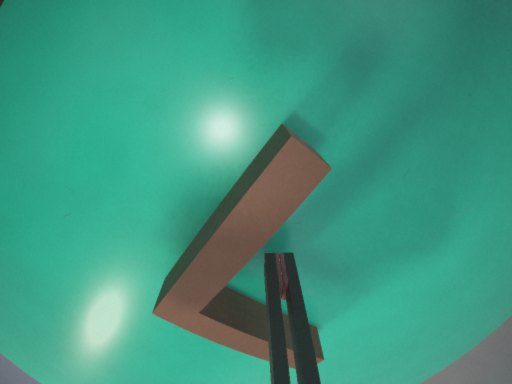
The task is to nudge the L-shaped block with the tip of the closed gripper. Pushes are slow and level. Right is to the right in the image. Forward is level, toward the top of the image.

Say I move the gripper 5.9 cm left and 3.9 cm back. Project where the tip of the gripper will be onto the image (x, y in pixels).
(177, 309)

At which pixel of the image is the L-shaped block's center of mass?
(242, 289)

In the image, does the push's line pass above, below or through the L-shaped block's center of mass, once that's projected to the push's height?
Through it

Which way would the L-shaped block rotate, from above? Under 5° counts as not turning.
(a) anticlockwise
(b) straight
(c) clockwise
b
